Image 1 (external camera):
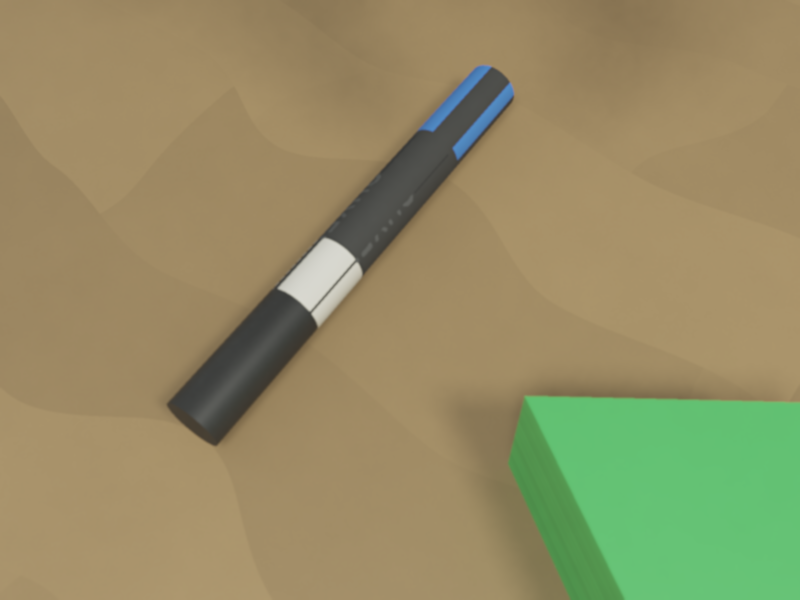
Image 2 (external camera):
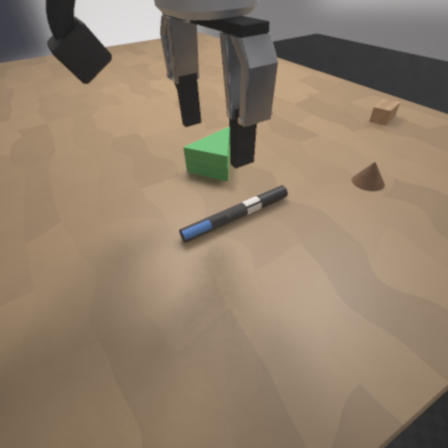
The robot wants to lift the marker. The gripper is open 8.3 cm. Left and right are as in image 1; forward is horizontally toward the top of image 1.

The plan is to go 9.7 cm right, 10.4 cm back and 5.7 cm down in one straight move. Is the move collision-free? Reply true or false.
true
